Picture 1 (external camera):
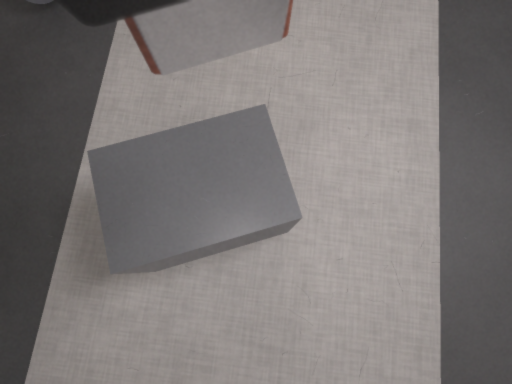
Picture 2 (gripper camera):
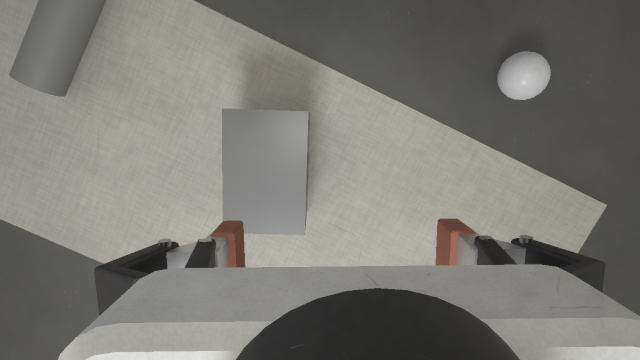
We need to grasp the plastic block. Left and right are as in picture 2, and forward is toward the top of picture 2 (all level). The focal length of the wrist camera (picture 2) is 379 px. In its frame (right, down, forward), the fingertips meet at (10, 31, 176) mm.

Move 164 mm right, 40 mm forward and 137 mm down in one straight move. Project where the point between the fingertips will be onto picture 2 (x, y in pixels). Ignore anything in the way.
(534, 141)

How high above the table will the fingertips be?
21 mm

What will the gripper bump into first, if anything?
Nothing
